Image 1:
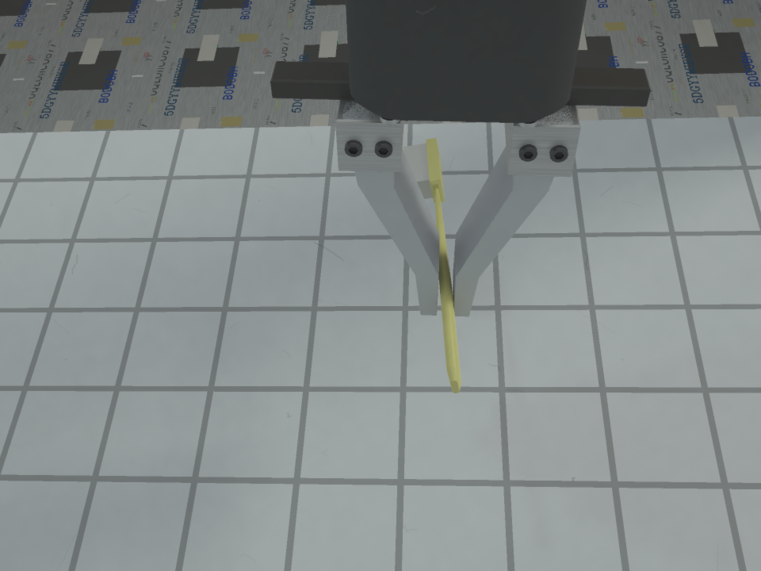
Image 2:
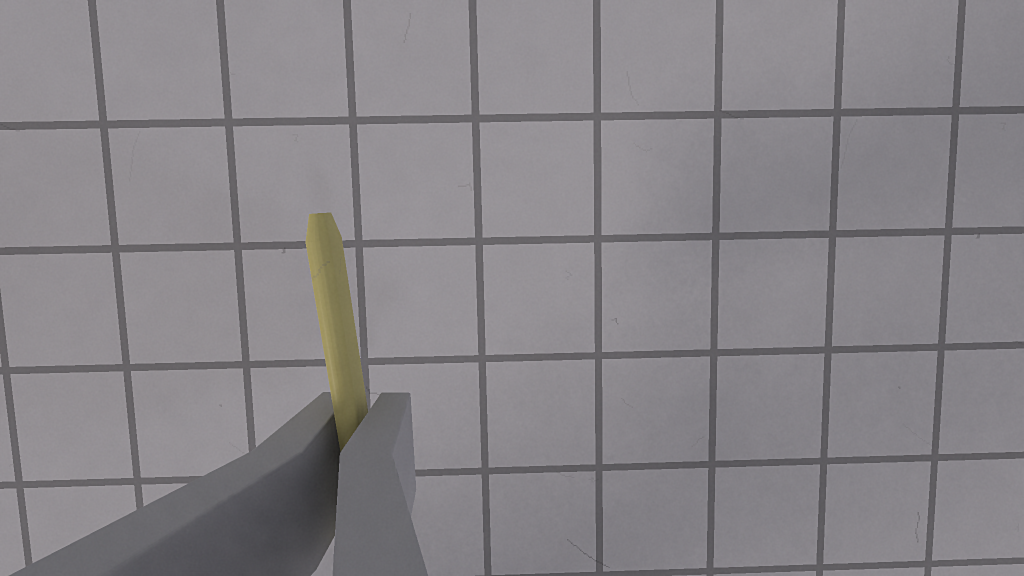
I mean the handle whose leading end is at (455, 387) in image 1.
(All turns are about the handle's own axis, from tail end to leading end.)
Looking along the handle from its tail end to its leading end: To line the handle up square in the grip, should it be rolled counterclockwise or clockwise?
Counterclockwise
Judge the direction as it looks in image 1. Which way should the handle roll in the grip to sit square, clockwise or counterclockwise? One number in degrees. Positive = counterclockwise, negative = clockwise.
-10
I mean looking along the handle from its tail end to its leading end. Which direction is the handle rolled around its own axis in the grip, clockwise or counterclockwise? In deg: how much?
Clockwise, 10°
